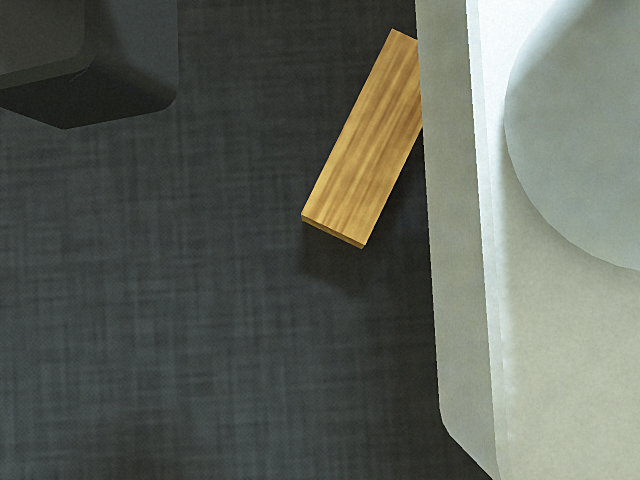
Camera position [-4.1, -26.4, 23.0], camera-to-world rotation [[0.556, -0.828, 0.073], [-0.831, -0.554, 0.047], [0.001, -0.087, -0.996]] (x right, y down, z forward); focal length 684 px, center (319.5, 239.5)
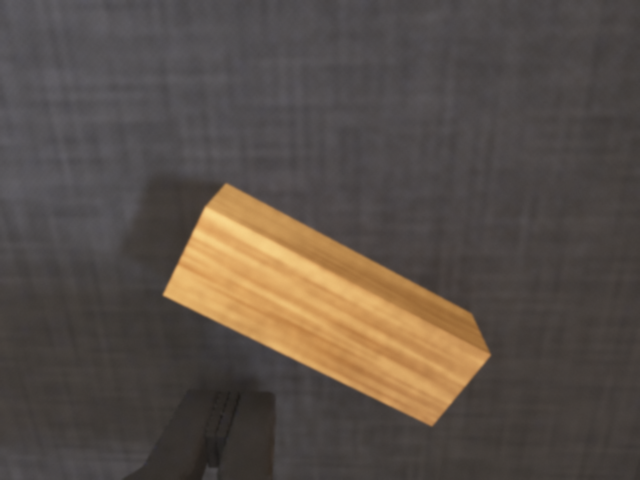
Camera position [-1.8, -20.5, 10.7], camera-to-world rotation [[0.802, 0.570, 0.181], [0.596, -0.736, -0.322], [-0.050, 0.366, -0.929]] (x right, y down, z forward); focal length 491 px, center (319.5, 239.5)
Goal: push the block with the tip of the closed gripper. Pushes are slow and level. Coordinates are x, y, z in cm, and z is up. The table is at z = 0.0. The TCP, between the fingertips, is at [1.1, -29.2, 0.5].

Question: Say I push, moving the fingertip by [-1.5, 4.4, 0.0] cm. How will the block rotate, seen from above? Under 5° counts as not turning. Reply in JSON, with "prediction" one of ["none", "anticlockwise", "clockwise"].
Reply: {"prediction": "clockwise"}

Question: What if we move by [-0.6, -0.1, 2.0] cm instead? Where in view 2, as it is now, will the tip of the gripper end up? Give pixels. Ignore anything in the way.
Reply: [183, 457]
